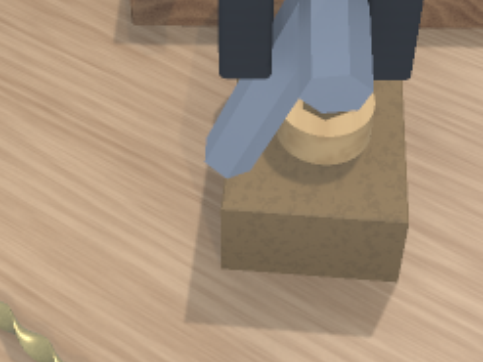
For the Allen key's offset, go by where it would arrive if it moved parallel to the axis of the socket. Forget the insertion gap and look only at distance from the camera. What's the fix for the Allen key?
Move it away from the camera.
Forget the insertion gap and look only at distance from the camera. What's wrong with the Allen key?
Too close to the camera.
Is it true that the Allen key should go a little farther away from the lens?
Yes
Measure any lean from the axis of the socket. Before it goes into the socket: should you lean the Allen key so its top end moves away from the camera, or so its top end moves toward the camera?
away
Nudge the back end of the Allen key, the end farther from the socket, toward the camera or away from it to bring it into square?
Away from it
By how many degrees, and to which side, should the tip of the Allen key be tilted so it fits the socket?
18° to the right
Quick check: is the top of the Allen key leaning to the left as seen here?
No.
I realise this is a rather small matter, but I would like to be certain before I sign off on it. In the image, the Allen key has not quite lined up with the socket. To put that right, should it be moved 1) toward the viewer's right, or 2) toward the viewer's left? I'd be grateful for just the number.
1
